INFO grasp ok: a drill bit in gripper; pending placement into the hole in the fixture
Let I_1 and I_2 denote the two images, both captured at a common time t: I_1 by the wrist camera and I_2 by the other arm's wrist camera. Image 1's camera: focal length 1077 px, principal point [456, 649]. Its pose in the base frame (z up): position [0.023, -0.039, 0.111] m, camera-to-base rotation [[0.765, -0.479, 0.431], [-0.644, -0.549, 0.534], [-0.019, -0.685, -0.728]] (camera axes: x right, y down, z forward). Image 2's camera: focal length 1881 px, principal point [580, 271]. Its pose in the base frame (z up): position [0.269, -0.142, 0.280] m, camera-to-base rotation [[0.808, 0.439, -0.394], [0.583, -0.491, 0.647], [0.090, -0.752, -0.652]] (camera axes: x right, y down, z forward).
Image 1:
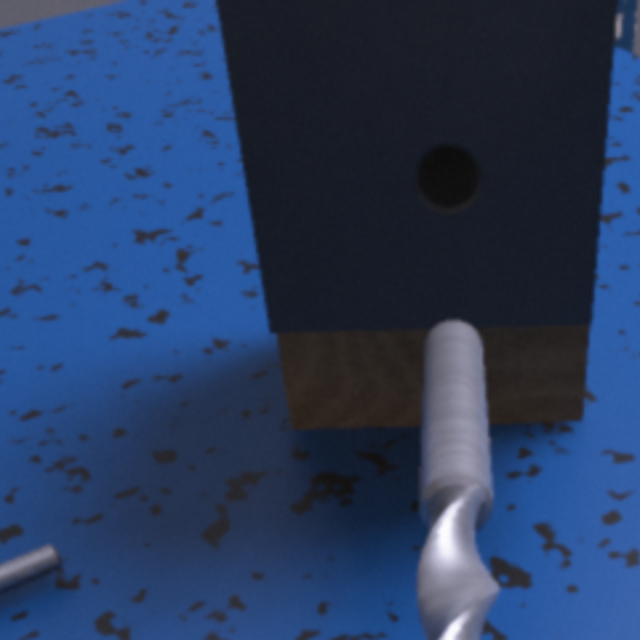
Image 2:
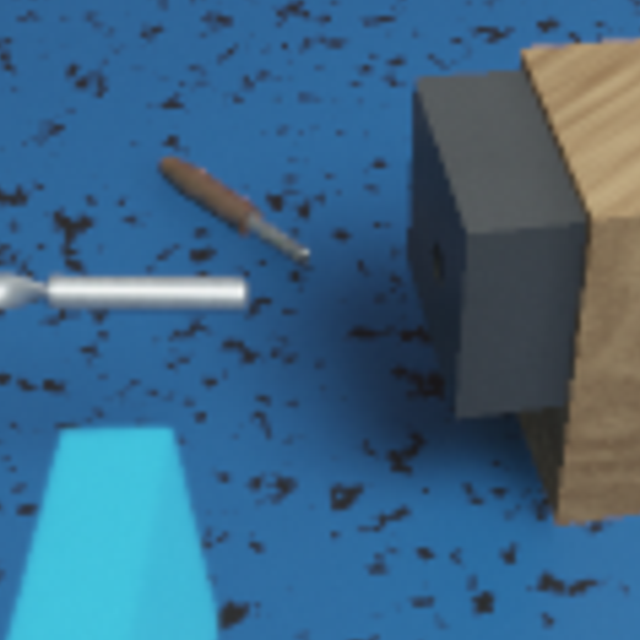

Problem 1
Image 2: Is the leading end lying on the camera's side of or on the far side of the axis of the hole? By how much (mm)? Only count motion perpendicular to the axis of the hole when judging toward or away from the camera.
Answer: 1.8 mm to the far side
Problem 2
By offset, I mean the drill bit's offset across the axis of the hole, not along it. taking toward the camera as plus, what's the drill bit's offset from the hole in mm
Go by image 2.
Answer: -1.8 mm
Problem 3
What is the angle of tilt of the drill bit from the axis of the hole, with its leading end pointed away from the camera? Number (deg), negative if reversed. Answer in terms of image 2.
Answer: 6
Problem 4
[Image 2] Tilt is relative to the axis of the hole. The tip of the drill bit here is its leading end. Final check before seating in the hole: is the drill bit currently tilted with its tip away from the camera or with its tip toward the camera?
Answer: It is tilted with its tip 6° away from the camera.
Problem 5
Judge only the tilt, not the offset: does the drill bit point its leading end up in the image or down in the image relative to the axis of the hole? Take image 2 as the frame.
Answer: down
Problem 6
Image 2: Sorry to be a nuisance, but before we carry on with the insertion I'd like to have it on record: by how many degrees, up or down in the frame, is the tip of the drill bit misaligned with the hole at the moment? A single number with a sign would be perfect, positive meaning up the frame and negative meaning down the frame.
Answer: -7°
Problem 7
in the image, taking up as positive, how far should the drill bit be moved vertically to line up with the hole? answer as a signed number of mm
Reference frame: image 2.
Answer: +2.0 mm
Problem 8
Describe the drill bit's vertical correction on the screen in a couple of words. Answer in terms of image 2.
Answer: Move it up
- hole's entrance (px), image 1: [448, 179]
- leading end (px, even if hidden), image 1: [453, 346]
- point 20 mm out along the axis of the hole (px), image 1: [450, 254]
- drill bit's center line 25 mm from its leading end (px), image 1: [455, 456]
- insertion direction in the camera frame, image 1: [-0.02, -0.73, 0.69]
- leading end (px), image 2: [245, 295]
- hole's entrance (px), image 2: [437, 263]
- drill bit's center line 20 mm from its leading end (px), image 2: [132, 293]
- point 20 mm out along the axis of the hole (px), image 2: [329, 274]
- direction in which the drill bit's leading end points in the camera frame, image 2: [0.94, 0.02, 0.35]
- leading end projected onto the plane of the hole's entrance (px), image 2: [437, 274]
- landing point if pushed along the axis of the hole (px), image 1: [448, 200]
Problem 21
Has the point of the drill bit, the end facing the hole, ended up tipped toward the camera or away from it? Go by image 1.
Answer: Away from it
